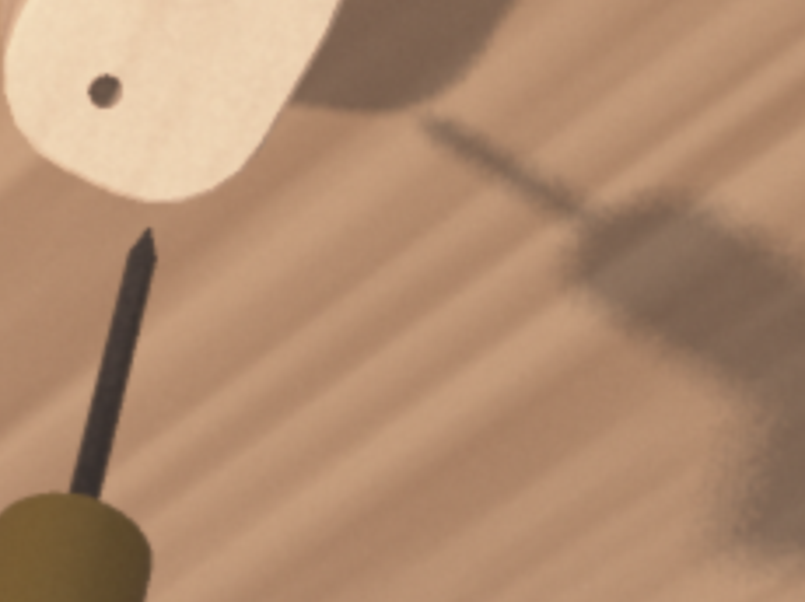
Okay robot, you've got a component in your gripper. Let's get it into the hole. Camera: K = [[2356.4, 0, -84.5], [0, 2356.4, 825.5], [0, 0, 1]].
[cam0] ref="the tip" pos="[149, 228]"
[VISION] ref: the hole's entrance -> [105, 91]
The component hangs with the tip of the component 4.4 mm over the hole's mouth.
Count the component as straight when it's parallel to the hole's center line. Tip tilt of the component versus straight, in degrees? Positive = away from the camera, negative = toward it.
-14°

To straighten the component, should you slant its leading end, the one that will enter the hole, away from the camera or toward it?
away

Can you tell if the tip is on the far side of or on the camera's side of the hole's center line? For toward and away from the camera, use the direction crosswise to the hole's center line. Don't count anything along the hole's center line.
far side

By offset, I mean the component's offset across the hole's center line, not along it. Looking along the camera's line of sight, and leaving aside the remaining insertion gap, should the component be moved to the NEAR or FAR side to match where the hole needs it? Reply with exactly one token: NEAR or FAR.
NEAR

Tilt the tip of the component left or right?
Left

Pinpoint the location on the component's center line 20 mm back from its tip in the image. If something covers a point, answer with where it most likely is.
[101, 422]

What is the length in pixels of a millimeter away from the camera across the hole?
13.8

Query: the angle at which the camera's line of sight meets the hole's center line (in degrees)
21

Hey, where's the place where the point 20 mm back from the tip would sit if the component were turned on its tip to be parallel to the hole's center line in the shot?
[169, 356]

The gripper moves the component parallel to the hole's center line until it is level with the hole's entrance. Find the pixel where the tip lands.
[145, 203]
